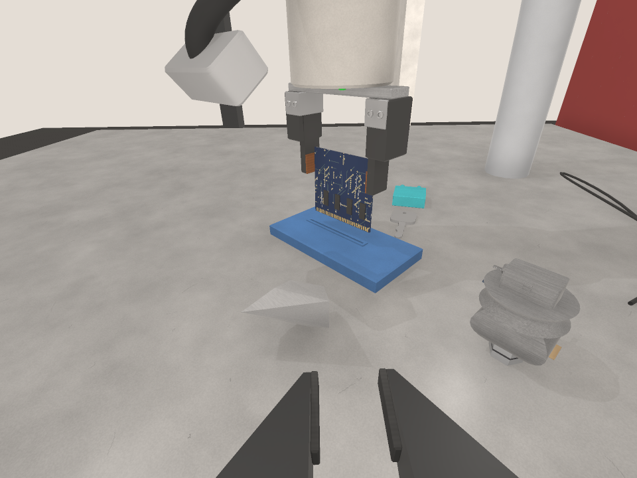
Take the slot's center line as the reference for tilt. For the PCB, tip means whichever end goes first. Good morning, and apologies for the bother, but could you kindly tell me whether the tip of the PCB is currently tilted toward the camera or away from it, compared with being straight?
Toward
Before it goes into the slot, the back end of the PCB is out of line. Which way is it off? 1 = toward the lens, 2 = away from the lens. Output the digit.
2
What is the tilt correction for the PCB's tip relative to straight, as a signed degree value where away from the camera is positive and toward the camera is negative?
+2°
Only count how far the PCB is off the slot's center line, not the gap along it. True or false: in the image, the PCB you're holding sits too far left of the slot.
False
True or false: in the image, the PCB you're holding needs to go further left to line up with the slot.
True
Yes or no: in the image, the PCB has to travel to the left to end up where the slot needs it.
Yes
